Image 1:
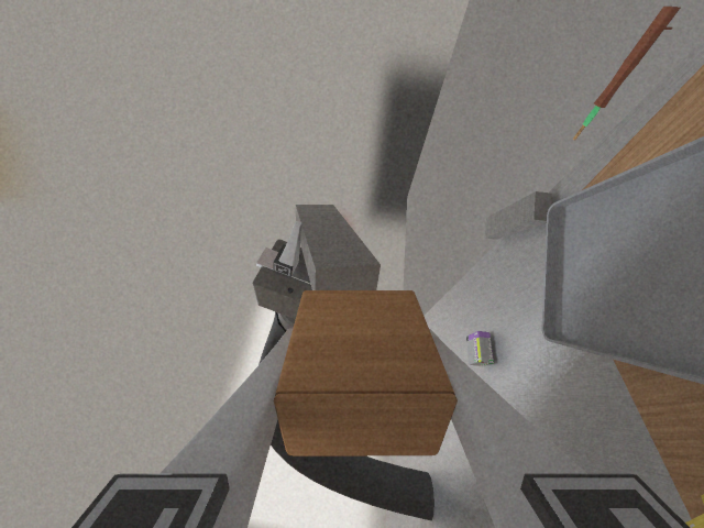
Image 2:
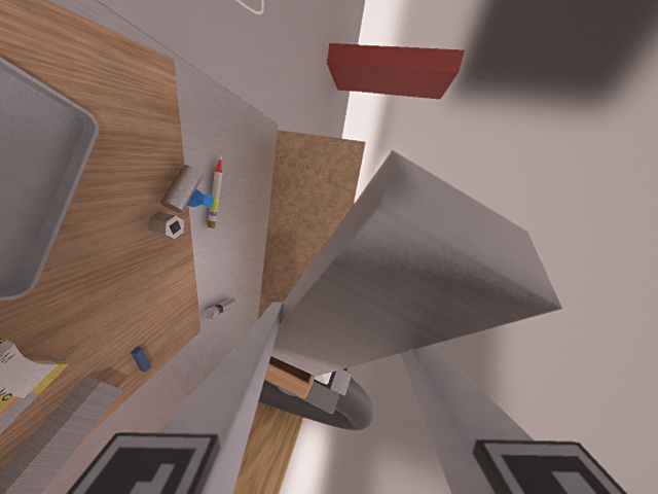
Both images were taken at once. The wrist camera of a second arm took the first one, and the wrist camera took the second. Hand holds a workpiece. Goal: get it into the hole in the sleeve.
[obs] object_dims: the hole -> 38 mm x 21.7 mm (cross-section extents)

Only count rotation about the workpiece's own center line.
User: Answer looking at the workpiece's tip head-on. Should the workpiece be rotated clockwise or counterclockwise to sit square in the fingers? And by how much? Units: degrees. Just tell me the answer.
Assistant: clockwise, 17°
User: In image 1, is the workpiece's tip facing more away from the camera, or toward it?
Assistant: toward
